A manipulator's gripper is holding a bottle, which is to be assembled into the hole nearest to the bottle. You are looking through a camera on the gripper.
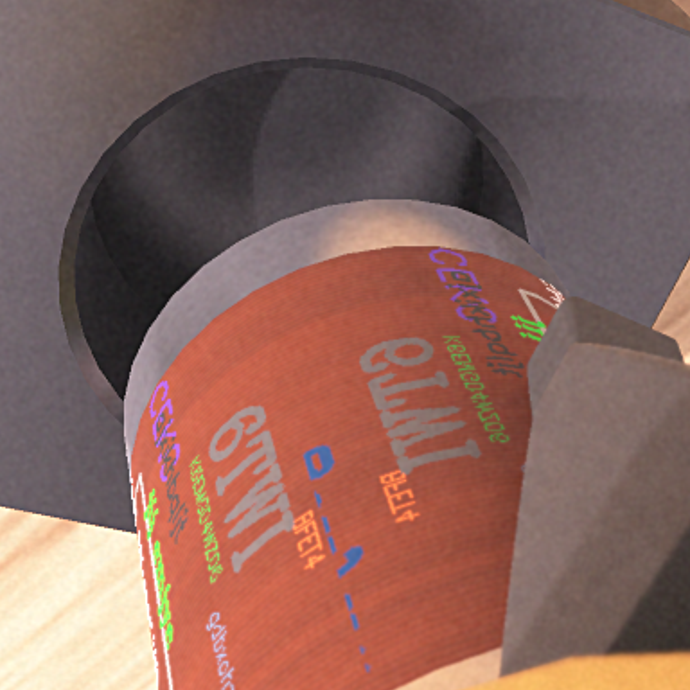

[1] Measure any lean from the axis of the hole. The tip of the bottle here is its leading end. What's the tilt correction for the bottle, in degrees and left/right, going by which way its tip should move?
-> 5° right
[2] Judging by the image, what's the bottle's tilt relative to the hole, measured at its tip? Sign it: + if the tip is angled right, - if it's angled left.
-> -5°
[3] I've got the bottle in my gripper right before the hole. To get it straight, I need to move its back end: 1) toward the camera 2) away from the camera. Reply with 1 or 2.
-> 1
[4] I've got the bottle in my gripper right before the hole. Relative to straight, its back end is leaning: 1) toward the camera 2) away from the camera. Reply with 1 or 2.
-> 2
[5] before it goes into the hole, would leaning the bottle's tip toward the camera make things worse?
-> yes
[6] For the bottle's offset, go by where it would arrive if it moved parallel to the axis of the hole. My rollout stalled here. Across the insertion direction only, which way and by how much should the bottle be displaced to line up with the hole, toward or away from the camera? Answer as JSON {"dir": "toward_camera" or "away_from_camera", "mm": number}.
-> {"dir": "toward_camera", "mm": 1.2}
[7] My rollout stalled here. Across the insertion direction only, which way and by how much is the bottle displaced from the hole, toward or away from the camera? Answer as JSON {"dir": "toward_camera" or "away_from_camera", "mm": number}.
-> {"dir": "away_from_camera", "mm": 1.2}
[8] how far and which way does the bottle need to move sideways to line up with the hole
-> 3.1 mm left
